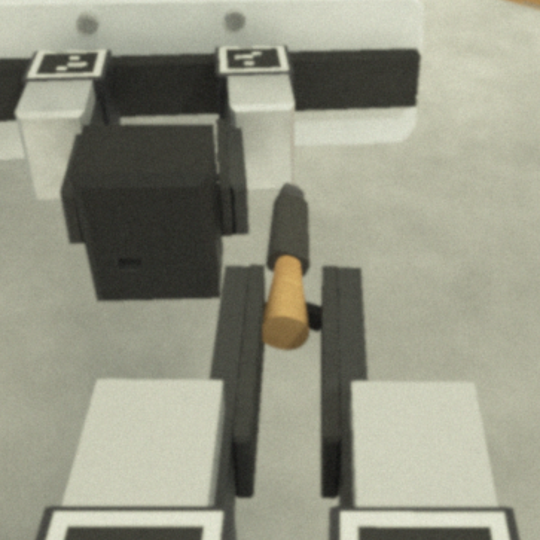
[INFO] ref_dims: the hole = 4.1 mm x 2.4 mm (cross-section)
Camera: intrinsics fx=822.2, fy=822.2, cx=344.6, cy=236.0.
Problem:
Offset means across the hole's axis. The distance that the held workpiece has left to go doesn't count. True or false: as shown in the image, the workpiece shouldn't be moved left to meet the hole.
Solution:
False
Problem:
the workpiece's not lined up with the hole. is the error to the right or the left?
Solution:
to the right
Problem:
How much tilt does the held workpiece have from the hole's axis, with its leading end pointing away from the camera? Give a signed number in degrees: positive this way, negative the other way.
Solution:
1.5
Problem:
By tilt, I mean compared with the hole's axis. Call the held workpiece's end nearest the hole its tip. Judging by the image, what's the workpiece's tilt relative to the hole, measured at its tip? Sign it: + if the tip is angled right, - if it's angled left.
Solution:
3.3°
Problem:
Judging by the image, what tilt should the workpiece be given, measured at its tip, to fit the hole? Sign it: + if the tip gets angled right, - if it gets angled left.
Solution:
-3.3°
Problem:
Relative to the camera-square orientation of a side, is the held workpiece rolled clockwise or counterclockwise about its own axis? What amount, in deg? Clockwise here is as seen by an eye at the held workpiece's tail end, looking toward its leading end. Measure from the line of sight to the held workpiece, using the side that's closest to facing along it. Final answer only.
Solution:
clockwise, 20.6 degrees
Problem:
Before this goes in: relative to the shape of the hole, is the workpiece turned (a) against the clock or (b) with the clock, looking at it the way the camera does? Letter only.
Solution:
b
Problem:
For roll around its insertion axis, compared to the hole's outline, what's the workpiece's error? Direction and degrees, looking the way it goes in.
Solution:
Clockwise 23.0°
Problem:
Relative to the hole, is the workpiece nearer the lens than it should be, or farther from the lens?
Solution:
Nearer
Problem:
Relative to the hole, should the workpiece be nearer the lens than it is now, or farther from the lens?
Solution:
Farther
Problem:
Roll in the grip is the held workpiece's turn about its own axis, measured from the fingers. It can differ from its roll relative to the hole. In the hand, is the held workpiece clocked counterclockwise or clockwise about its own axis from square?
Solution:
clockwise
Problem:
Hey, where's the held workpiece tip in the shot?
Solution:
[291, 186]
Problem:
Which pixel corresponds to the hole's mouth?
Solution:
[130, 264]
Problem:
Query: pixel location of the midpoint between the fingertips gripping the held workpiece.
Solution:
[293, 293]
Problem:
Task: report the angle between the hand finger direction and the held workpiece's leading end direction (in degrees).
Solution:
0.0 degrees
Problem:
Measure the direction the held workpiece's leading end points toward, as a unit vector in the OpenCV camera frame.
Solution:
[-0.02, -0.62, 0.78]
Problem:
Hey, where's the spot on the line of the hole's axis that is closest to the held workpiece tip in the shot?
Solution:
[128, 271]
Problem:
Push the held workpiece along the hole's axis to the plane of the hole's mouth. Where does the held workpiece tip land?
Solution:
[291, 180]
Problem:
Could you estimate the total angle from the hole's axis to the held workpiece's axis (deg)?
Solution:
3.6 degrees
